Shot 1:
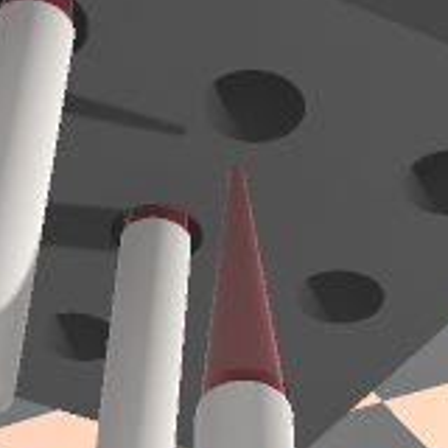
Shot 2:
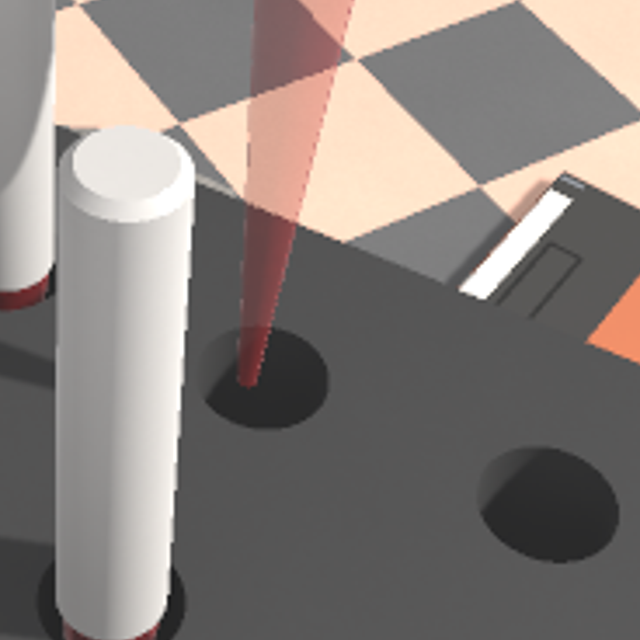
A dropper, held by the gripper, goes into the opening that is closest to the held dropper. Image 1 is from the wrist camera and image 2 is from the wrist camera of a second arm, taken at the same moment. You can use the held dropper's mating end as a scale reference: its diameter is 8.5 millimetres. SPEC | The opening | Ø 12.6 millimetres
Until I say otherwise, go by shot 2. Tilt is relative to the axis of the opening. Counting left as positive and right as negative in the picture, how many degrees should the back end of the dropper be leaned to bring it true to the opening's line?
2°
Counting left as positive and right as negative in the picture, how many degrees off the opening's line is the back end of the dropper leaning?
-2°
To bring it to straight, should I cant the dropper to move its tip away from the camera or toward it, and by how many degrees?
Tip away from the camera, 14°
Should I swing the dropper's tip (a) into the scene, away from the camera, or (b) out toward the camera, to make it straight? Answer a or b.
a
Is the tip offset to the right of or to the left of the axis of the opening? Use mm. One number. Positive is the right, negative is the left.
-1
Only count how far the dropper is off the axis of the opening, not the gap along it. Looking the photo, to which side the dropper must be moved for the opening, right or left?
Right
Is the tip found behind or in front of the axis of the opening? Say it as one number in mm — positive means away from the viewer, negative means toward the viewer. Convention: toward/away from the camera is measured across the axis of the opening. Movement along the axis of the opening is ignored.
-5
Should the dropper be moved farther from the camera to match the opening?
Yes
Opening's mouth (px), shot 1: (253, 107)
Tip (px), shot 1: (236, 170)
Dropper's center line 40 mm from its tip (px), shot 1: (243, 401)
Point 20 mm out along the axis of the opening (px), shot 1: (246, 237)
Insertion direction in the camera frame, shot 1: [0.07, -0.77, 0.63]
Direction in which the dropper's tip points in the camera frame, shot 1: [0.02, -0.60, 0.80]
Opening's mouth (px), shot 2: (262, 376)
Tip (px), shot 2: (246, 381)
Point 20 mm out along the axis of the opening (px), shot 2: (278, 225)
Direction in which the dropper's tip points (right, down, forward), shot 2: [-0.10, 0.90, 0.43]
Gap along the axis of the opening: 5 mm
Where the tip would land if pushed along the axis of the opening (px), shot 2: (242, 420)
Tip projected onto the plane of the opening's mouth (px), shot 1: (238, 136)
